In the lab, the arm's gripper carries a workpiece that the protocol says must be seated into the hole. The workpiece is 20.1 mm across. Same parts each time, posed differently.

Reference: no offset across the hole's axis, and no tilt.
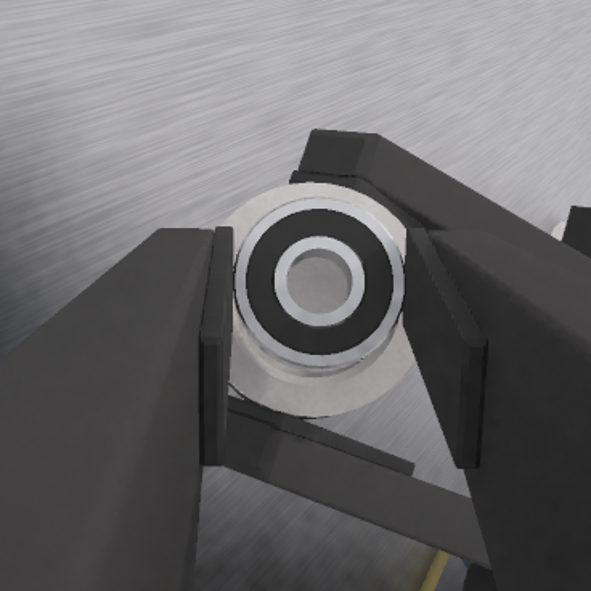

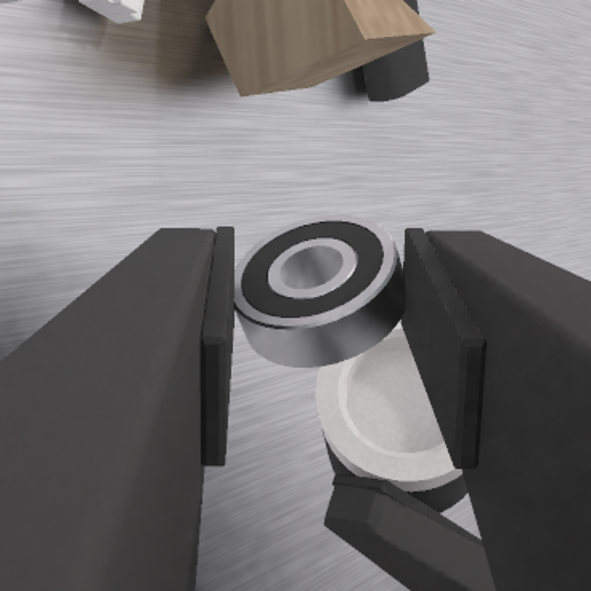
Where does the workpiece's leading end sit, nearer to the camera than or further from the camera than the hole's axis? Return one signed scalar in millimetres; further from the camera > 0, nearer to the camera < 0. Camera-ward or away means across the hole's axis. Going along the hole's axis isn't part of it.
-7.8
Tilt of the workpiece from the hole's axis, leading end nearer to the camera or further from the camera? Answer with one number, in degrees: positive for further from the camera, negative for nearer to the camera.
-26
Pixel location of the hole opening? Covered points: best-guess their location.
(405, 391)
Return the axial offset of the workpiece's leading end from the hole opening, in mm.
56.5 mm

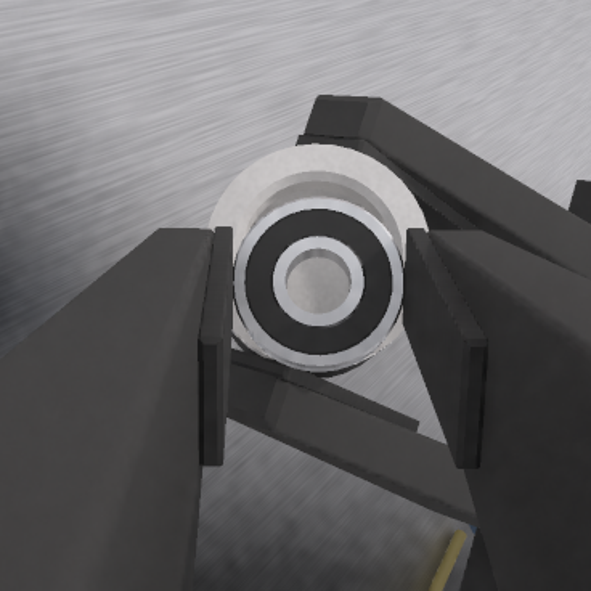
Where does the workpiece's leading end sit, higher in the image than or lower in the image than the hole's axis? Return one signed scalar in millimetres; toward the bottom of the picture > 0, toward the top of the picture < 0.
6.3
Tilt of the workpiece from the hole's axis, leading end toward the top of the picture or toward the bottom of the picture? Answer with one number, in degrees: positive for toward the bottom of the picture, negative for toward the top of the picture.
0
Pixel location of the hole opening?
(317, 253)
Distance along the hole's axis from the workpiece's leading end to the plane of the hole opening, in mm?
Can't tell exactly from nearly end-on: roughly 7 to 22 mm. A side view would settle it.

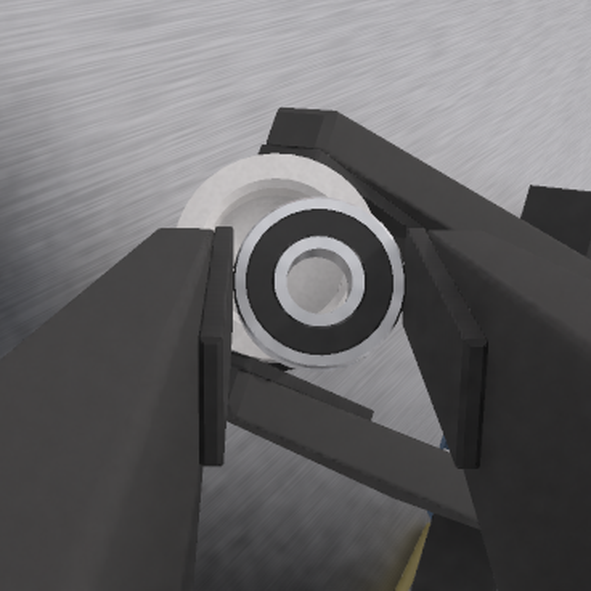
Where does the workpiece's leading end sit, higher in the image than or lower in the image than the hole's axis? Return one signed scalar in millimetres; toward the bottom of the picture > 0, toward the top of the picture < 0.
8.2
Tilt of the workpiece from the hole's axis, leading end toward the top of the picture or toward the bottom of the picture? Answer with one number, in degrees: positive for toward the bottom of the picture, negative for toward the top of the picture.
0
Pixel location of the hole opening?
(276, 254)
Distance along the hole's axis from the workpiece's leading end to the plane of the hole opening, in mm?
Can't tell exactly from nearly end-on: roughly 19 to 35 mm. A side view would settle it.

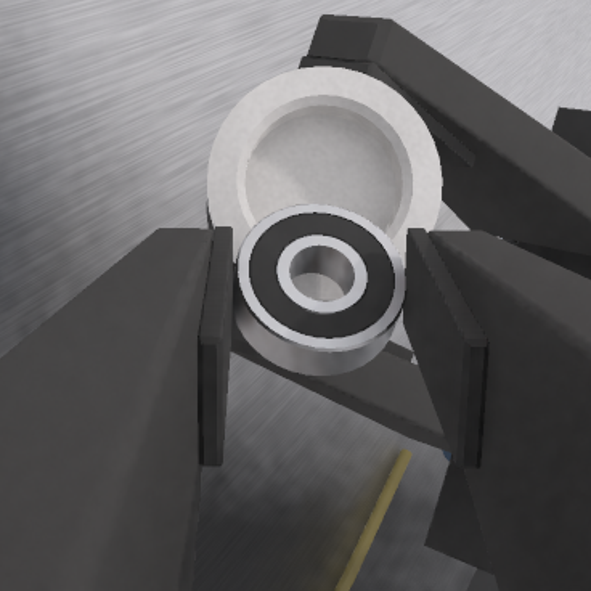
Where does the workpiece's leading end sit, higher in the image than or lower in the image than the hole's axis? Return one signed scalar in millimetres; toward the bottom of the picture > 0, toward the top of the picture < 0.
15.5
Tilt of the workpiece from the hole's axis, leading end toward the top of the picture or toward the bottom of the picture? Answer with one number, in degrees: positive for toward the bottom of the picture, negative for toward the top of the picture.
27
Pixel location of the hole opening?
(325, 181)
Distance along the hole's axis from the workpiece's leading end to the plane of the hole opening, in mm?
Can't tell exactly from nearly end-on: roughly 2 to 17 mm. A side view would settle it.
